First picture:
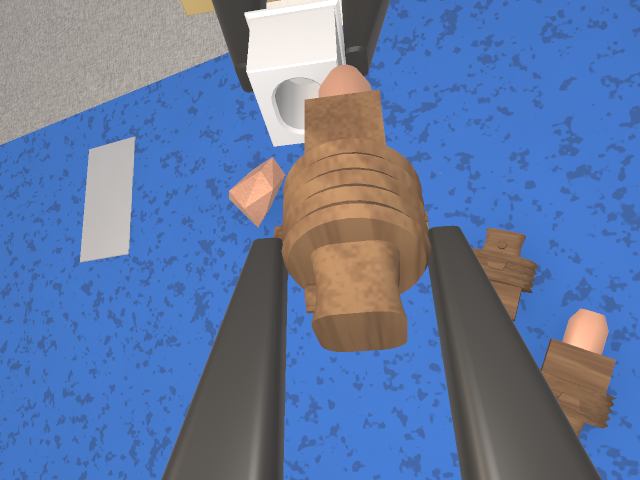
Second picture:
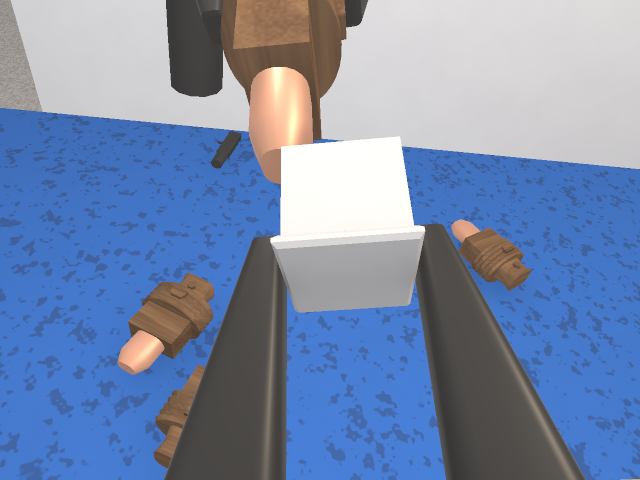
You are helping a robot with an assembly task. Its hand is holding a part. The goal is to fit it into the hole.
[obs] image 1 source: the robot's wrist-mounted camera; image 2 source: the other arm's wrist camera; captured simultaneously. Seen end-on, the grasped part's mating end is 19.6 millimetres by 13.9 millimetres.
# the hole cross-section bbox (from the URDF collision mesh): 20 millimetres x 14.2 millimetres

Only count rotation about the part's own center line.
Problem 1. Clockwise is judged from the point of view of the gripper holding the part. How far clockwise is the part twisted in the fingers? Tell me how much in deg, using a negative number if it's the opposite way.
-3.4

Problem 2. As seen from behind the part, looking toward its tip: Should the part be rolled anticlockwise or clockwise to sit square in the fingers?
Clockwise
